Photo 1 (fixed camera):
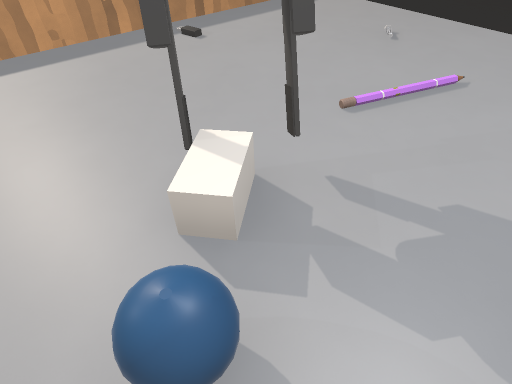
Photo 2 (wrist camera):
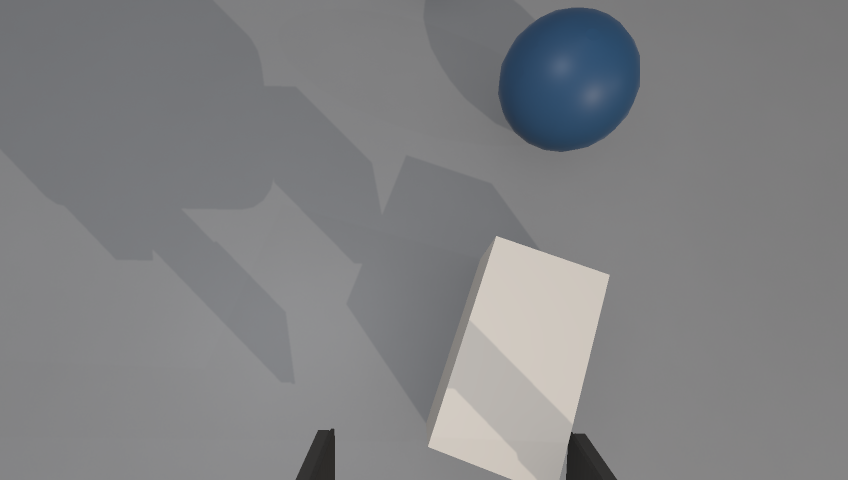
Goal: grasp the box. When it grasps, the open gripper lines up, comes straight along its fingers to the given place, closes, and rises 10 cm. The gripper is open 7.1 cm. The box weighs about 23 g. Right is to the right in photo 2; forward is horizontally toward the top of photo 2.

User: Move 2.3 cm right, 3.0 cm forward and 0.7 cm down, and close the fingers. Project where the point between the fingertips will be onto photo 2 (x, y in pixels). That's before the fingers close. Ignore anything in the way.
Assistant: (514, 356)

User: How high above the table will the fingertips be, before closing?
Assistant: 2.0 cm

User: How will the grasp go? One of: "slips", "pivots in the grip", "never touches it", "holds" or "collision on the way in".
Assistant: holds
